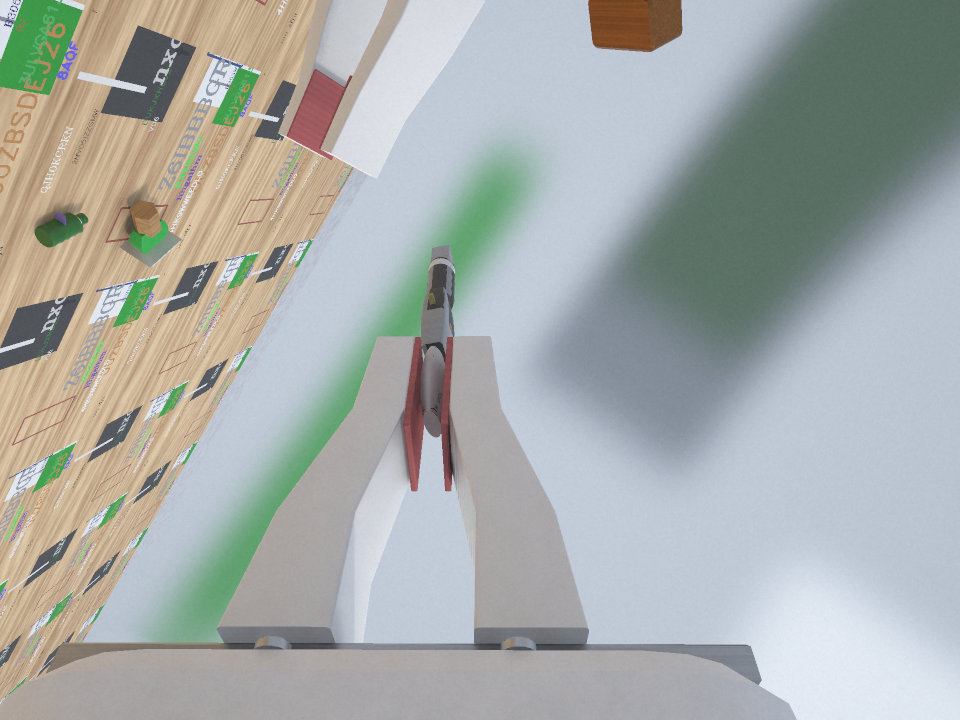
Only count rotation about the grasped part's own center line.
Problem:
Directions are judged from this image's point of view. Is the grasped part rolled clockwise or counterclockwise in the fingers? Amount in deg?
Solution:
Counterclockwise, 11°
